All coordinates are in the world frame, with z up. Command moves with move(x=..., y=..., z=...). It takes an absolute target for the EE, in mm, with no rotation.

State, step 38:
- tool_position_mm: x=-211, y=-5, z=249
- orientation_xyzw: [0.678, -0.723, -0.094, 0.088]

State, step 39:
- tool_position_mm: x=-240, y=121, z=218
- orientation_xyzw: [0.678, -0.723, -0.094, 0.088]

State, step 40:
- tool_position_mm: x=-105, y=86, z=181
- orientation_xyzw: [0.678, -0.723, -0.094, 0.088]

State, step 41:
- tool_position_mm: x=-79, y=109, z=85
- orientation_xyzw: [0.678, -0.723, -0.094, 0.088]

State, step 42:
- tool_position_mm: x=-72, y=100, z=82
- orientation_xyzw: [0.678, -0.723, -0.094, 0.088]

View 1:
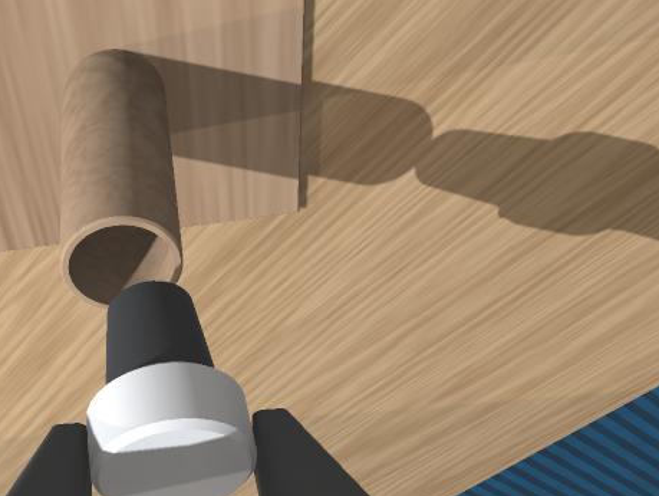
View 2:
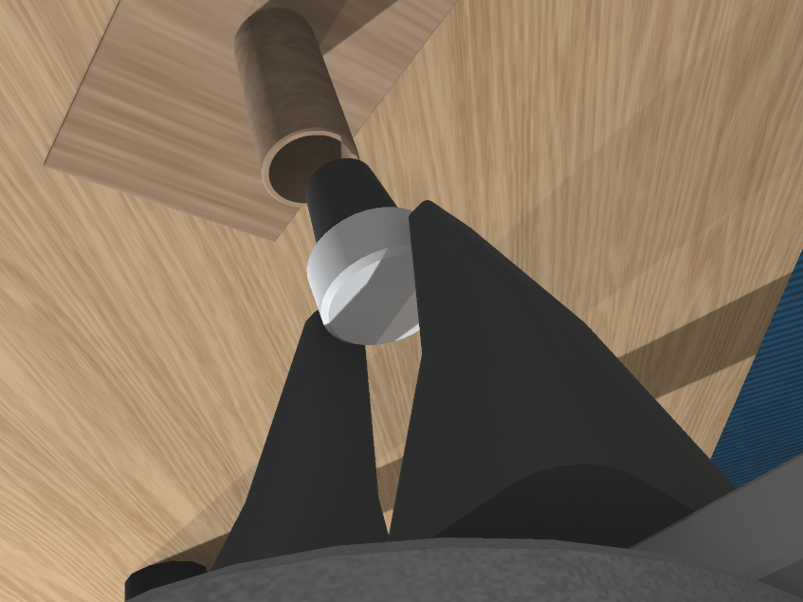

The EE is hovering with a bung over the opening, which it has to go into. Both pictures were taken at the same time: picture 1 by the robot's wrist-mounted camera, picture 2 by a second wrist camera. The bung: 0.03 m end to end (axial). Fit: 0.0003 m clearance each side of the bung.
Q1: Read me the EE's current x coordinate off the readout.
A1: -72 mm
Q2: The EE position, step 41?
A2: x=-79, y=109, z=85
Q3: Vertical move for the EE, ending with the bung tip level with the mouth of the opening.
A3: move(x=-72, y=100, z=73)
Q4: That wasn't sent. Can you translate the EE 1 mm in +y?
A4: move(x=-72, y=101, z=82)
